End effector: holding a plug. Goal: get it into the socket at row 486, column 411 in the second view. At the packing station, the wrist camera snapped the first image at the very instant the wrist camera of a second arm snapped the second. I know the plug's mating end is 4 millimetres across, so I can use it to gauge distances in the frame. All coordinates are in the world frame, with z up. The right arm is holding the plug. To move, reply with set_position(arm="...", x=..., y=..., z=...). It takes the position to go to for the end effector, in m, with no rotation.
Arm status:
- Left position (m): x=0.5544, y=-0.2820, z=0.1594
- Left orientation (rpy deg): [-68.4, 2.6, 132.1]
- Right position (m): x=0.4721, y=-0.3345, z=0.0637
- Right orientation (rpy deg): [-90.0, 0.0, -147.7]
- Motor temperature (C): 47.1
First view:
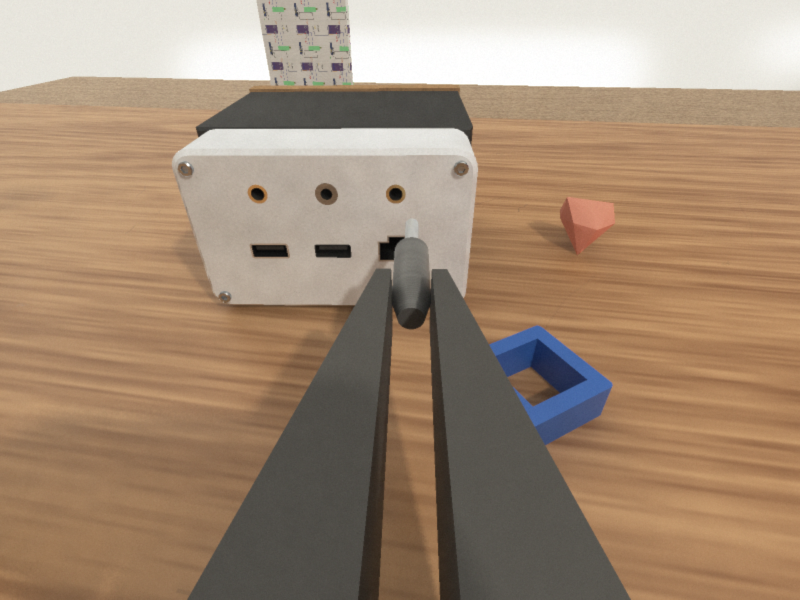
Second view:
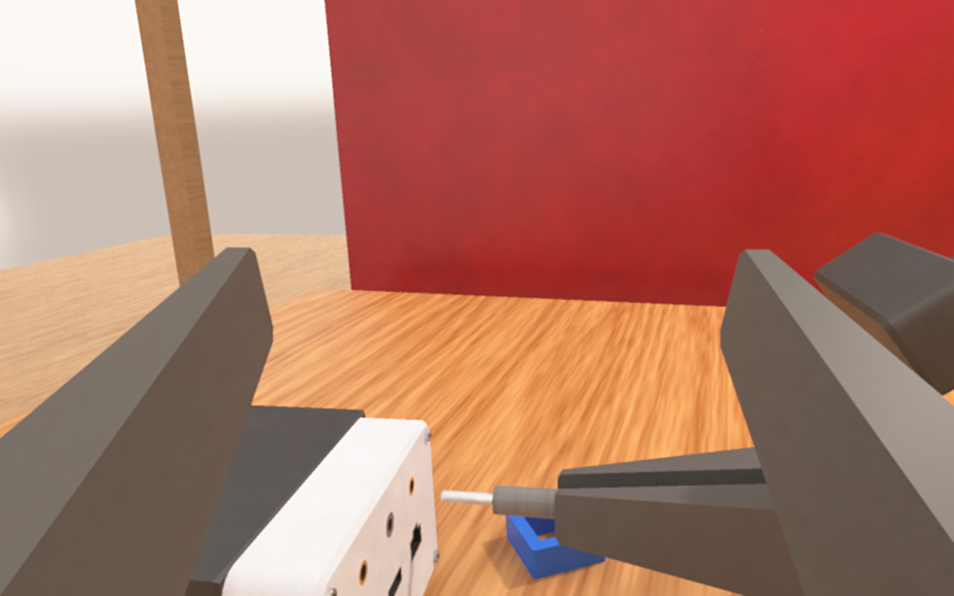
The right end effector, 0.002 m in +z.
set_position(arm="right", x=0.4721, y=-0.3345, z=0.0657)

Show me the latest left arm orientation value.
[-68.4, 2.6, 132.1]
